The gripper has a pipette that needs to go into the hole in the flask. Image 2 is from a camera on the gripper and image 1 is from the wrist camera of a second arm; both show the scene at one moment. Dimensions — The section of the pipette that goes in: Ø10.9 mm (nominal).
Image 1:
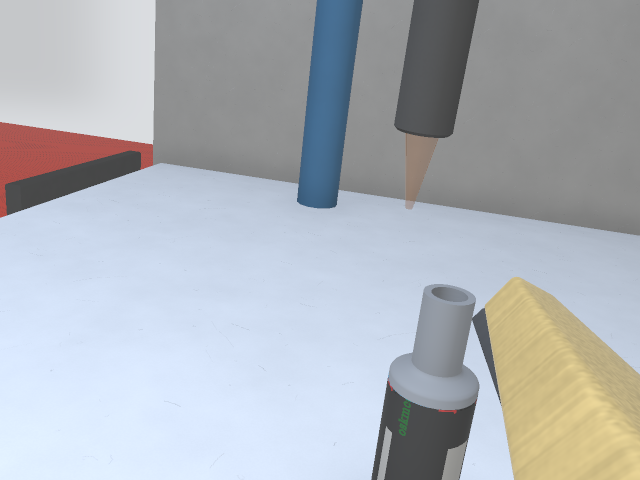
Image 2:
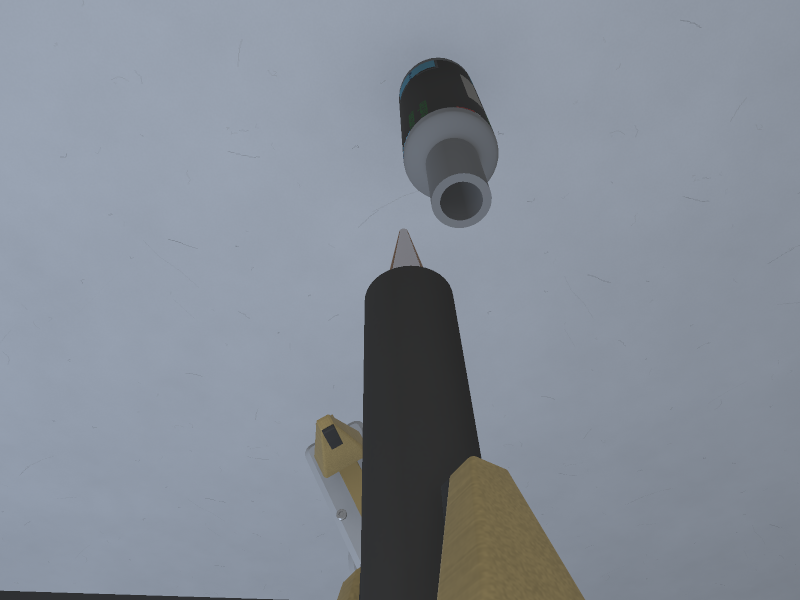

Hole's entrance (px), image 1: (449, 294)
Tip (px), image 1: (409, 208)
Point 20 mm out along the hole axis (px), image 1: (460, 238)
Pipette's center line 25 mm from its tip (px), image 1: (422, 133)
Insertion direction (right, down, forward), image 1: [-0.11, 0.95, 0.31]
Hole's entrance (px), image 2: (461, 201)
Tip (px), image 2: (403, 232)
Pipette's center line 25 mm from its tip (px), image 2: (408, 296)
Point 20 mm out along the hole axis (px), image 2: (470, 236)
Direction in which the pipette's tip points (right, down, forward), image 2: [-0.04, -0.64, 0.77]
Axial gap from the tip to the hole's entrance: 26.3 mm
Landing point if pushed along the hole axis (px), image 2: (400, 185)
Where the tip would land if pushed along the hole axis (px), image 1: (397, 281)

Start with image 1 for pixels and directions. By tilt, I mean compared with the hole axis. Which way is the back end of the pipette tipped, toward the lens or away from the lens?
Toward the lens

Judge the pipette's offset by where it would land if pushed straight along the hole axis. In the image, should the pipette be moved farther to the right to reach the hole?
Yes

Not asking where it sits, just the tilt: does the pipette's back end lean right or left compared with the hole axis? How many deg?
Right, 1.2 degrees

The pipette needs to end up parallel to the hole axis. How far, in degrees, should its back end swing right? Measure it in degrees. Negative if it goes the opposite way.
-1.2

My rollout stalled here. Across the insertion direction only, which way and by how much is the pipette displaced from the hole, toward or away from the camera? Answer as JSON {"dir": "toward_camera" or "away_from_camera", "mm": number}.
{"dir": "away_from_camera", "mm": 2.8}

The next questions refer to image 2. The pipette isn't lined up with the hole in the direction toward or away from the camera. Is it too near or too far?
Too near
